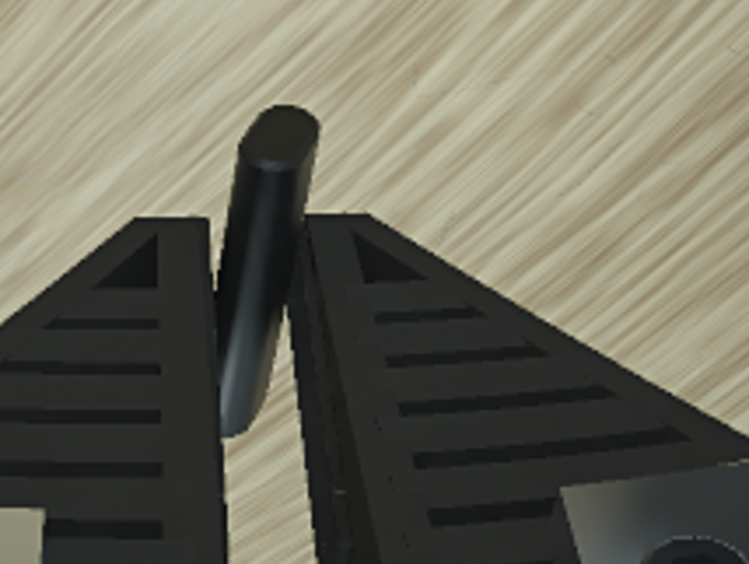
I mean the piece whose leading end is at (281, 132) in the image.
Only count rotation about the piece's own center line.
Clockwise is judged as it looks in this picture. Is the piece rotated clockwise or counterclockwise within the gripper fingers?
Clockwise
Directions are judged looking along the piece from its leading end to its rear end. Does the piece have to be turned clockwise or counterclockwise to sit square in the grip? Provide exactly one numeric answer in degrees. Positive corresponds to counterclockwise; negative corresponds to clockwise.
24.7
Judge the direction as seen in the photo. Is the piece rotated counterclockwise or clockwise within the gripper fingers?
Clockwise
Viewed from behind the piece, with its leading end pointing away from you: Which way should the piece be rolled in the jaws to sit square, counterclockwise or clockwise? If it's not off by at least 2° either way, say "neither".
Clockwise
